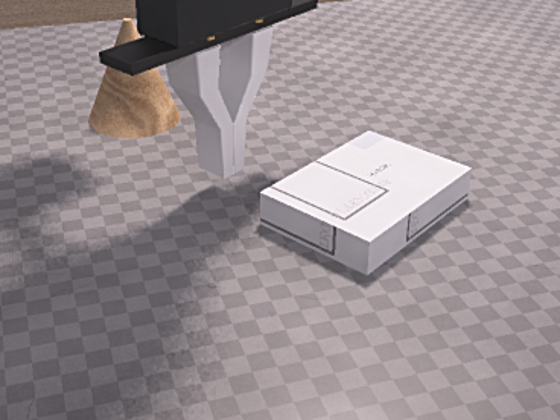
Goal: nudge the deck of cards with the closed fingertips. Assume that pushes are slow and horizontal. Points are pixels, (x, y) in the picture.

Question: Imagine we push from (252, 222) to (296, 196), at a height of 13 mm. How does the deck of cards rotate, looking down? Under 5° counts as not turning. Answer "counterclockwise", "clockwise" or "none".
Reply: clockwise
